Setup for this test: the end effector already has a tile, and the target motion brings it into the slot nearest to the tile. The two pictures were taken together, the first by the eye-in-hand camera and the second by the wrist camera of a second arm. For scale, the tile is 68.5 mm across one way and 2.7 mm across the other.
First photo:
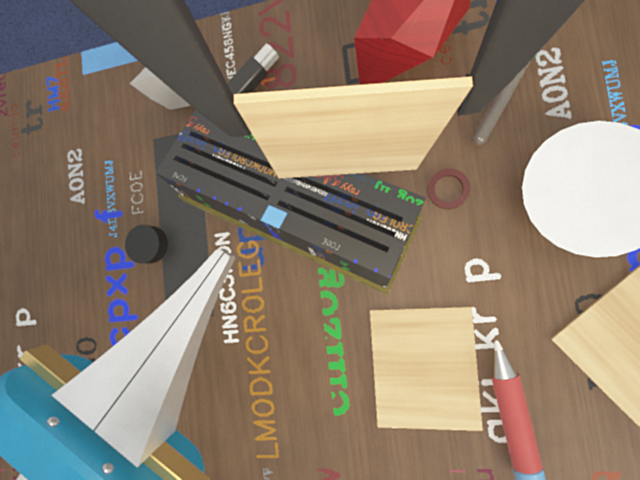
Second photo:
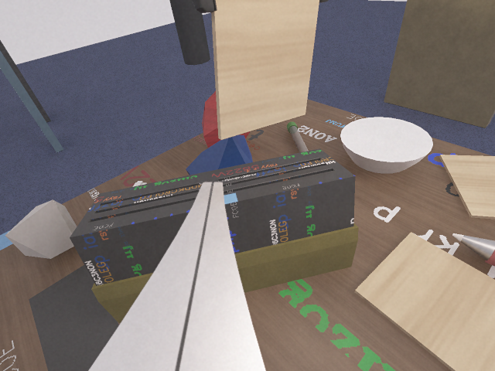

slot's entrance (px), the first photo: (345, 196)
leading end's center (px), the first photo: (346, 171)
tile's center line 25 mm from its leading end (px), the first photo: (347, 154)
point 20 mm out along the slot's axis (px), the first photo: (343, 181)
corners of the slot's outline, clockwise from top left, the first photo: (293, 172), (403, 217), (401, 222), (291, 177)
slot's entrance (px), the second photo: (270, 168)
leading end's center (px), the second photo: (266, 125)
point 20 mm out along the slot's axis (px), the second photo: (266, 139)
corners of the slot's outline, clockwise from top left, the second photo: (218, 178), (319, 157), (321, 159), (218, 180)
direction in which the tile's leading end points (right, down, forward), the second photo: [0.00, 0.84, 0.55]
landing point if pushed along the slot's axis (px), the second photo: (271, 167)
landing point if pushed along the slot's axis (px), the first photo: (349, 193)

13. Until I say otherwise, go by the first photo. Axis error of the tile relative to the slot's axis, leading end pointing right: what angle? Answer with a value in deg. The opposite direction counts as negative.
-3

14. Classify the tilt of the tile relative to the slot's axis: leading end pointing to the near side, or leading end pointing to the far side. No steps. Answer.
far side

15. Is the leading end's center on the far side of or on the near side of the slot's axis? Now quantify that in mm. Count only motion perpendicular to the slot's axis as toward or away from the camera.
1.4 mm to the far side

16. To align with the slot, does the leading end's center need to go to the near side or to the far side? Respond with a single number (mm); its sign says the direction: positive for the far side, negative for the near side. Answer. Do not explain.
-1.4

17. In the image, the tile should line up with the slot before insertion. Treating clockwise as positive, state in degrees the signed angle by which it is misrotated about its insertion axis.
-28°

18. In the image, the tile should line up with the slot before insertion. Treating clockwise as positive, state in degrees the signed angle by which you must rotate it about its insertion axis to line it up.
+28°
